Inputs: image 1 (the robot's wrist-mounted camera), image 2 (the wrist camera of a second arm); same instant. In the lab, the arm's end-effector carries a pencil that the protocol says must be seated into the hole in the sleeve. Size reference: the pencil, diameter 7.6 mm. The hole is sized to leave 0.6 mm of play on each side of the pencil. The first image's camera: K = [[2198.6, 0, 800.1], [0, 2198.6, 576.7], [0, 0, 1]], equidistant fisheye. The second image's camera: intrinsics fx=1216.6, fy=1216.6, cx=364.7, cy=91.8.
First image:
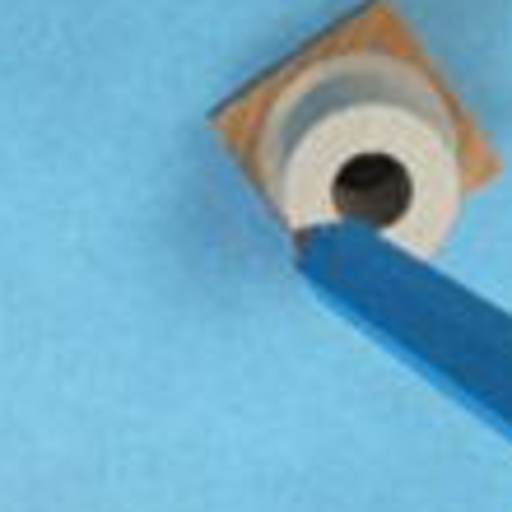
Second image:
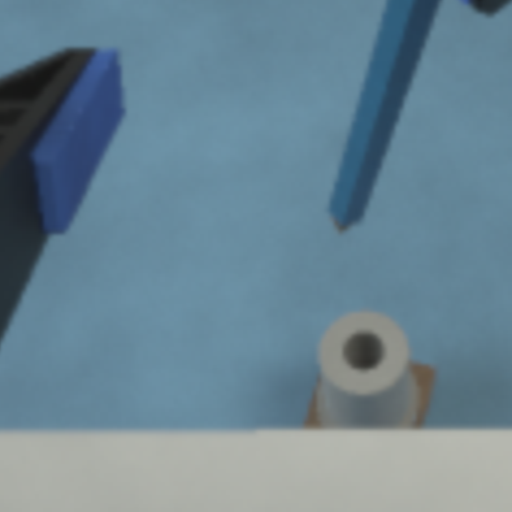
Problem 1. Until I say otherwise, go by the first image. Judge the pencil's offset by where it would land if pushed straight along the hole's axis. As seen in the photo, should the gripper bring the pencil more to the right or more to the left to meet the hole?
It should bring it more to the right.
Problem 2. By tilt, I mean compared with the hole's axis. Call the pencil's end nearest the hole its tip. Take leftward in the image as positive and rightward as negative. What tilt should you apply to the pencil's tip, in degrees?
-14°
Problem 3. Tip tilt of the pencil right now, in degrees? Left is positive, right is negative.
+14°
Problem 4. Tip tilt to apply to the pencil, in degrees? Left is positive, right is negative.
-14°
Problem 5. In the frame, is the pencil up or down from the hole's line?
It's up from the line in the frame.
